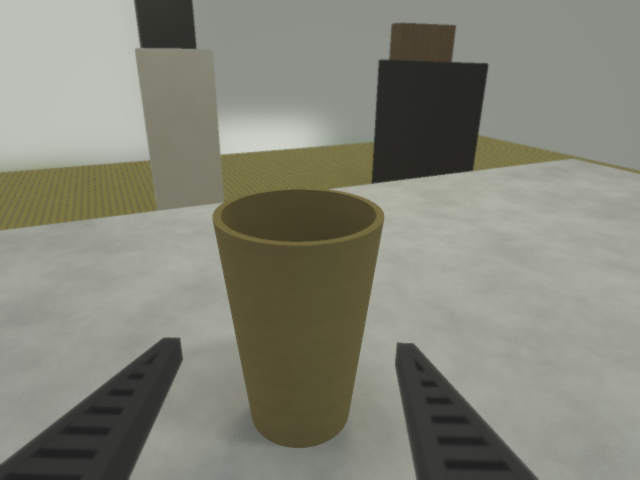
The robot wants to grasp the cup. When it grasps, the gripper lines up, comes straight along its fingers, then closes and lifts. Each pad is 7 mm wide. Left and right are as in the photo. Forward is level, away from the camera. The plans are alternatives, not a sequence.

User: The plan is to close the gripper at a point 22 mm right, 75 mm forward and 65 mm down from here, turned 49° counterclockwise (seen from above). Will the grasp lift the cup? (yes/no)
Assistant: no

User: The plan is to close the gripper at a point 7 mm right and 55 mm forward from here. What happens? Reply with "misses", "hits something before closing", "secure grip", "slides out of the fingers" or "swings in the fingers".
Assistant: slides out of the fingers

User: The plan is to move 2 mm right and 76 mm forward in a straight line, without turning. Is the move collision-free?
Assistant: No.

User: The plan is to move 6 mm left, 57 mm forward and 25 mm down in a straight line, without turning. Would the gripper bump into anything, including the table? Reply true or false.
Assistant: false

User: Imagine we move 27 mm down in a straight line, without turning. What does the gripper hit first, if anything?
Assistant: Nothing
